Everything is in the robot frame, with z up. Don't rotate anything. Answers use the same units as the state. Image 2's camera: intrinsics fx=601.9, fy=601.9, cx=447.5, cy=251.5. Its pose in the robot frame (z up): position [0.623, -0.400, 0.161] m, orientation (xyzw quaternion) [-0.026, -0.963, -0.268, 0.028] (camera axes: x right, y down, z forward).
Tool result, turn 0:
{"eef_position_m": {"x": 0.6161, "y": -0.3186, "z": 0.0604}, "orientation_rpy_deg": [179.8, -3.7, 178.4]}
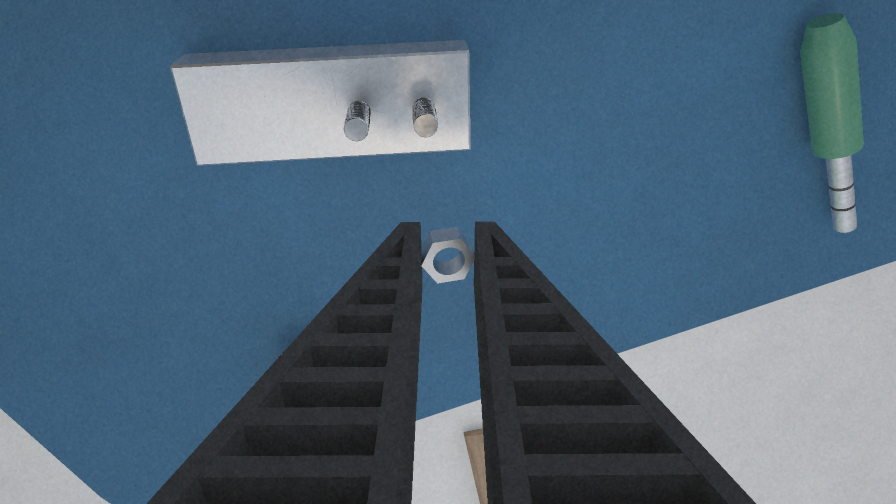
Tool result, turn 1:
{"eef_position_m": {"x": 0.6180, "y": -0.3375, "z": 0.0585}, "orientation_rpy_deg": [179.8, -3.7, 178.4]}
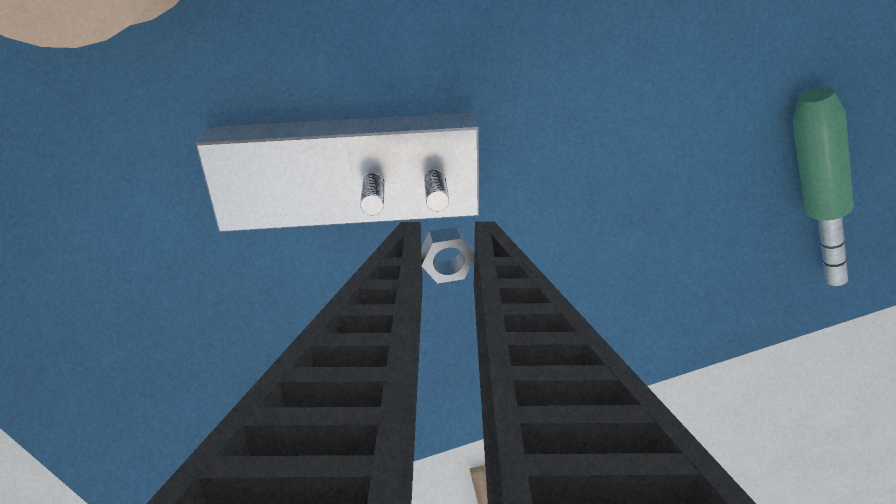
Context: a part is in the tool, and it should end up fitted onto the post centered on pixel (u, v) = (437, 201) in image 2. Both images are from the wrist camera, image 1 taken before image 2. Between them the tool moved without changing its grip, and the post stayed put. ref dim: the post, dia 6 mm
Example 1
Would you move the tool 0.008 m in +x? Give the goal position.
{"x": 0.6260, "y": -0.3375, "z": 0.0585}
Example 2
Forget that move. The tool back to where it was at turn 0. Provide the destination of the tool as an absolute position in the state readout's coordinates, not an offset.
{"x": 0.6161, "y": -0.3186, "z": 0.0604}
